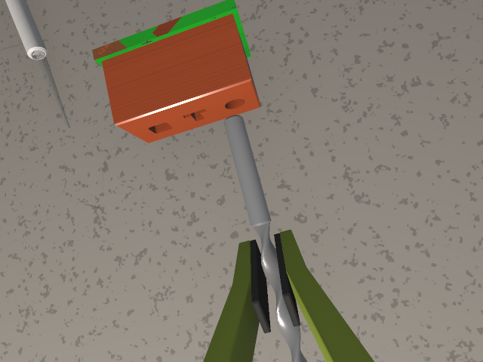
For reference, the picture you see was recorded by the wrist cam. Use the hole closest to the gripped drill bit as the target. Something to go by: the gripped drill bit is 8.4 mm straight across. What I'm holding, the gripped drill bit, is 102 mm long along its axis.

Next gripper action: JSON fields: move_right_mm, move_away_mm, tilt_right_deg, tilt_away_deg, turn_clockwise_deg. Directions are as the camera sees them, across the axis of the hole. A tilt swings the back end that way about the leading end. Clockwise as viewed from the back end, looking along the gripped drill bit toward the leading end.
{"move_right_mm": 2.4, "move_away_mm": -3.4, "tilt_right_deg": 0, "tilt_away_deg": 0, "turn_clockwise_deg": 0}
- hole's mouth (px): (234, 104)
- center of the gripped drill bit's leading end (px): (232, 118)
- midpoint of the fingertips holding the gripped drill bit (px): (269, 250)
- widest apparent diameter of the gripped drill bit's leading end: 16 px
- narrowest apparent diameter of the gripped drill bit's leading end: 6 px
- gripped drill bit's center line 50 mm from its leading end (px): (264, 235)
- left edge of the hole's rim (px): (224, 106)
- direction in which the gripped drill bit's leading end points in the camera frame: [-0.25, -0.95, 0.18]
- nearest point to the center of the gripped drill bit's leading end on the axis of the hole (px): (237, 114)
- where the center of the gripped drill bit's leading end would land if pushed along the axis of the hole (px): (230, 108)
